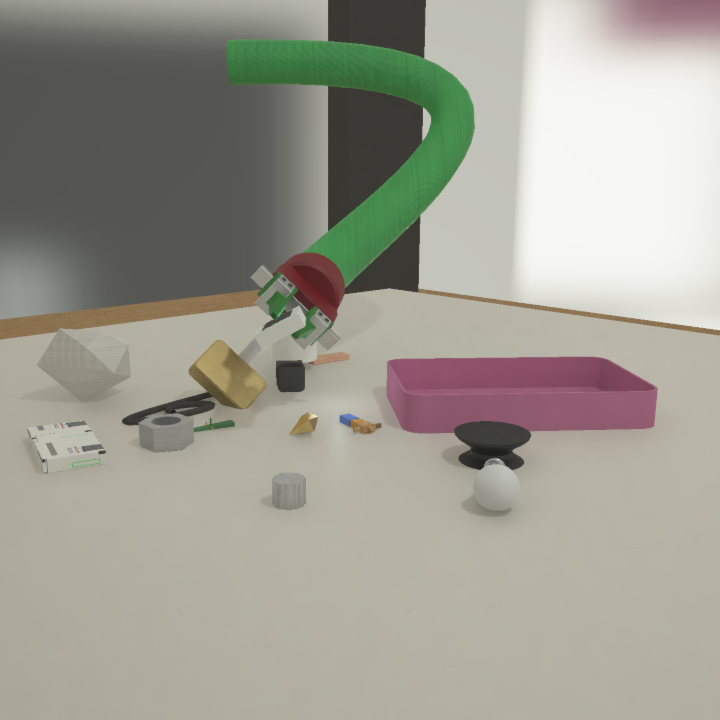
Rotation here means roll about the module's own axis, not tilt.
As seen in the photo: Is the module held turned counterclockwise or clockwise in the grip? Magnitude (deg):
Clockwise, 18°
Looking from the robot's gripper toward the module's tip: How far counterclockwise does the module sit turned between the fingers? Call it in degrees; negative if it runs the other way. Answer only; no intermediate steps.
18
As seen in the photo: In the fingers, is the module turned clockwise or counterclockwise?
Clockwise
